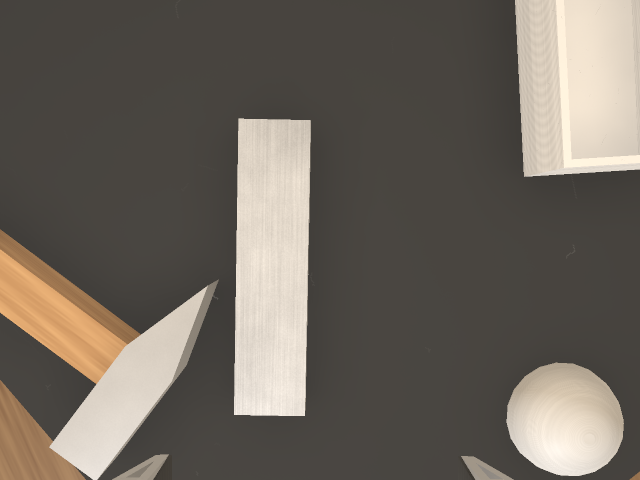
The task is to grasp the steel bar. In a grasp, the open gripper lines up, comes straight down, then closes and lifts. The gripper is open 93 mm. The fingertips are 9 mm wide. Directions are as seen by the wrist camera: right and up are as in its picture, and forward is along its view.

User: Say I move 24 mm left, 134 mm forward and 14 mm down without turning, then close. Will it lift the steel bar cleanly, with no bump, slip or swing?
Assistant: No.

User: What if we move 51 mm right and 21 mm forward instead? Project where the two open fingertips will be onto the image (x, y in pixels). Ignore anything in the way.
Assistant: (326, 442) and (579, 443)

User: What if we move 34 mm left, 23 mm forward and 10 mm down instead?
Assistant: (98, 468) and (350, 470)

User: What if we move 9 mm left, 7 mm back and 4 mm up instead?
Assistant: (137, 466) and (435, 467)

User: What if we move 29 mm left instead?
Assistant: (84, 467) and (370, 469)
